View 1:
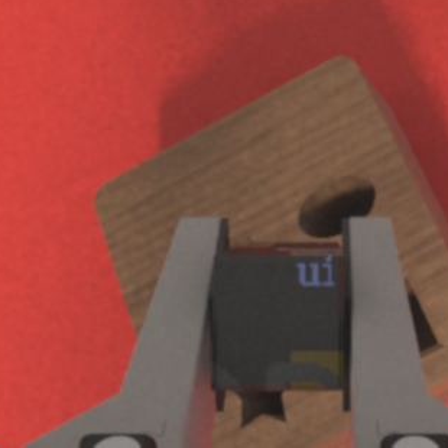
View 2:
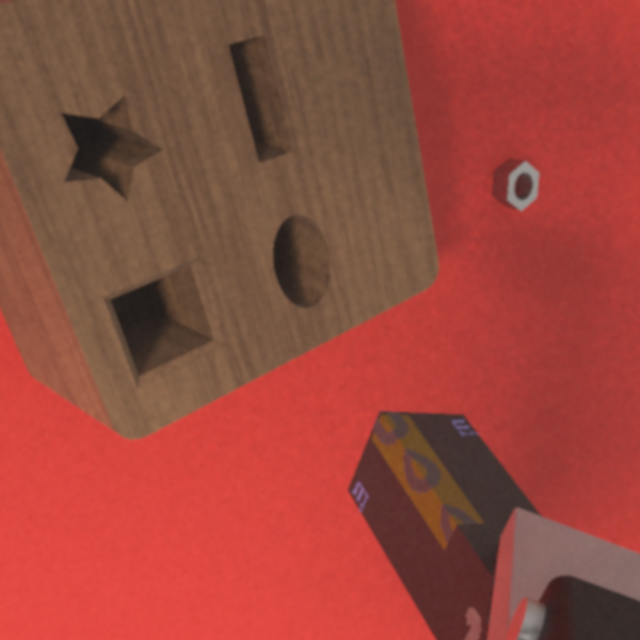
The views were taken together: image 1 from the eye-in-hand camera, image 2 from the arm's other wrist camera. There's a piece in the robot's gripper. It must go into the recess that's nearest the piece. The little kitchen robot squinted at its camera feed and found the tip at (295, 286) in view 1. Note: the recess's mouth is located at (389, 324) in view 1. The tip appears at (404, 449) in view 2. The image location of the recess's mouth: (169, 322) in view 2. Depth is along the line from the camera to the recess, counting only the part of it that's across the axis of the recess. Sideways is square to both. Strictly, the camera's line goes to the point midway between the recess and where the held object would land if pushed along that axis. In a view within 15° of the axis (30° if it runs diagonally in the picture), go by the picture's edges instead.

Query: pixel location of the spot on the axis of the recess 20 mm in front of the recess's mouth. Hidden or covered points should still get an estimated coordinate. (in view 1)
(366, 314)
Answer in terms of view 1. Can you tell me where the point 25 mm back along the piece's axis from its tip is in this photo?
(289, 299)
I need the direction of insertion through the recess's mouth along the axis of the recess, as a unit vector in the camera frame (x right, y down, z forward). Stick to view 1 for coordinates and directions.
[0.29, 0.35, 0.89]
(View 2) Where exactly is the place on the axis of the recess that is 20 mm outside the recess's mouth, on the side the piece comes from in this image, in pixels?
(228, 352)
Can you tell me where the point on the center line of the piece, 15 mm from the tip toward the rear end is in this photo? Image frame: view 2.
(449, 515)
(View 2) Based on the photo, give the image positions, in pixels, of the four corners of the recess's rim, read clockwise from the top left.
(114, 301), (195, 267), (218, 342), (143, 378)
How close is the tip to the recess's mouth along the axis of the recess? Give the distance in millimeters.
68.1 mm
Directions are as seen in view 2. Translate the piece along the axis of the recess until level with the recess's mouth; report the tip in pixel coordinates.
(164, 327)
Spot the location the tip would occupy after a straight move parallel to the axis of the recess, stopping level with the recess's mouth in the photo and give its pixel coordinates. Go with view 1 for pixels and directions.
(393, 328)
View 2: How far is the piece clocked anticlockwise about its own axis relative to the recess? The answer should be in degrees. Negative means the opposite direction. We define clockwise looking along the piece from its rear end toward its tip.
-26
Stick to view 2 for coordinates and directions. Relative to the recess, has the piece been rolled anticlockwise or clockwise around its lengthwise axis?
clockwise
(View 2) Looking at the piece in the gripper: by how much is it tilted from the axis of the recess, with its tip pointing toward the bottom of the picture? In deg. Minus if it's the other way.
-21
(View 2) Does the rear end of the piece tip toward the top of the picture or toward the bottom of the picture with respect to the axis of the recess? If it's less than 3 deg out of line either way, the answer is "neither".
down
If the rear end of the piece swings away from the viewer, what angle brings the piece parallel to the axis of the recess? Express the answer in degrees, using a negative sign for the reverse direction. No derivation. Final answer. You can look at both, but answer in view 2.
4
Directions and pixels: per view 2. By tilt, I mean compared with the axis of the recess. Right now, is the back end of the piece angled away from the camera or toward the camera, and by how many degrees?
Toward the camera, 4 degrees
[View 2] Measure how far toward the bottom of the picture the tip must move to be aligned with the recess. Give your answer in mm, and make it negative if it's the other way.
-1.1
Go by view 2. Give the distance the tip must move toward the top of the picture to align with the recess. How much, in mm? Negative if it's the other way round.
1.1
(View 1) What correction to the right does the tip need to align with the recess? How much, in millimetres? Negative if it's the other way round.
-0.8
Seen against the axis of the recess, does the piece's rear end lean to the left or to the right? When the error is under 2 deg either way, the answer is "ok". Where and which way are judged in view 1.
right
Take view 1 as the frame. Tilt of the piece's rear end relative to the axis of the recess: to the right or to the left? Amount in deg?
17 deg right
